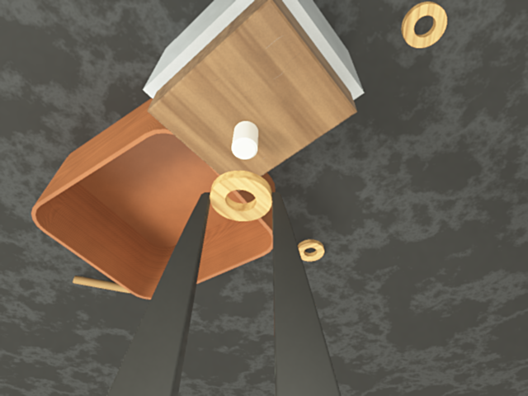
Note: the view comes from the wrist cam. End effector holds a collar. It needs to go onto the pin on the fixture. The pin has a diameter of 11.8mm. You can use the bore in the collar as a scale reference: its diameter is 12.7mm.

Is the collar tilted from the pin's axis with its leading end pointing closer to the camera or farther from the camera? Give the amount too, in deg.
Closer, 5°
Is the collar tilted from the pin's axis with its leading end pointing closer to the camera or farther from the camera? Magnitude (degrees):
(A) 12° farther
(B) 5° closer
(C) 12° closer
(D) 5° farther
B
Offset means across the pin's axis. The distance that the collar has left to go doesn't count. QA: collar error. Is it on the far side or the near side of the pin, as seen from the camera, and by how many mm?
Far side, 2.4 mm
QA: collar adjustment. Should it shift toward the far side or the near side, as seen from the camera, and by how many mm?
Near side, 2.4 mm
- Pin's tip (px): (244, 150)
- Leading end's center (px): (241, 192)
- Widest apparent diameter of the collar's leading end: 61 px
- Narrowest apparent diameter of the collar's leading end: 43 px
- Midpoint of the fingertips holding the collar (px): (241, 195)
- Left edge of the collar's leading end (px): (211, 189)
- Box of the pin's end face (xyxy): [234, 141, 255, 158]
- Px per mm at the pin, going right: 2.2
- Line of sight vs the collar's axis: 45°
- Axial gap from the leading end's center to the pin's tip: 28.1 mm
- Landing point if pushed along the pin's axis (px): (245, 154)
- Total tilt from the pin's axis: 5°
